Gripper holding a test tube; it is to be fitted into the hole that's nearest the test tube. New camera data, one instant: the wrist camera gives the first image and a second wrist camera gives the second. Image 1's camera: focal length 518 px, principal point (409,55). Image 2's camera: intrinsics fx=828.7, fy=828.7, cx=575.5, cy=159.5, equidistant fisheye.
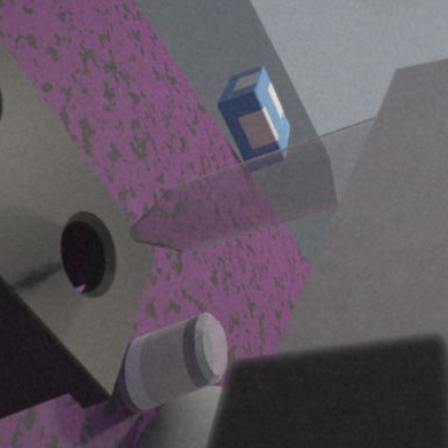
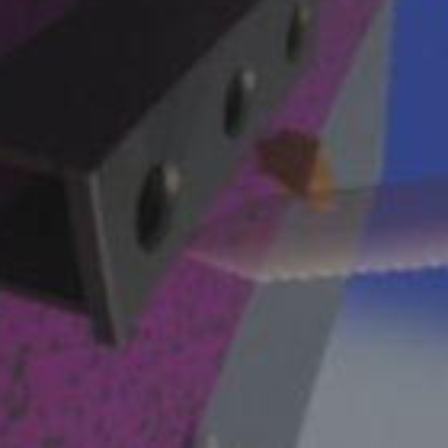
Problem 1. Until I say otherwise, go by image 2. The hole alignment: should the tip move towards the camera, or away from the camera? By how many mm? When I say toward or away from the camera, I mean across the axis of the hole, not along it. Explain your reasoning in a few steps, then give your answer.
Image 2: tip at (187,244), hole at (157,205)
Image 1: tip at (136,233), hole at (90,253)
Let g be the gap along the axis, d the offset away from image 2's camera, and s the offset downward in image 2
s ≈ 6.0 mm
In image 2 it looks 7.3 mm out along the axis: 0.92 g + 0.39 d - 0.01 s = 7.3
In image 1 it looks -0.7 mm across the axis (down is positive): -0.99 d + 0.1 s = -0.7
Solving: g = 7.4 mm, d = 1.3 mm
Answer: Towards, 1.3 mm
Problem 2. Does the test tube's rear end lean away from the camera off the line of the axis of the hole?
No
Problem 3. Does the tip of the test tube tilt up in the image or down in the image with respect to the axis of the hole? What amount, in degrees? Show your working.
Tip at (187,244)
30 mm back along its center line: (336,231)
If it were straight, that would be at (336,278)
The difference has a component of 45.6 px up in the image
At about 5.44 px/mm, that's 45.6 / 5.44 = 8.4 mm
Its rear end leans asin(8.4 / 30) = 16° that way, so its tip points down in the image
Answer: Down, 16°
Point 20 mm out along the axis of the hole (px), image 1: (177,221)
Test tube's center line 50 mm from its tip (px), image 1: (322,172)
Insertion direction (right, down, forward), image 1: [-0.94, 0.33, -0.06]
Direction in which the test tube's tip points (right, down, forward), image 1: [-0.91, 0.34, 0.23]
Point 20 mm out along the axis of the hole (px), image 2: (252,226)
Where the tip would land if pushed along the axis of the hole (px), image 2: (153,236)
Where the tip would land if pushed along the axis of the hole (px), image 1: (105,244)
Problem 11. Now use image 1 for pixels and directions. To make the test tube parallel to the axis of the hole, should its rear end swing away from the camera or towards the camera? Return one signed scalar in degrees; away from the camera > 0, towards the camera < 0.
16
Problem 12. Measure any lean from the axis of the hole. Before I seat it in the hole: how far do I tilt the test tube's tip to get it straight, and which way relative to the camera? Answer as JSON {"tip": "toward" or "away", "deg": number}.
{"tip": "toward", "deg": 16}
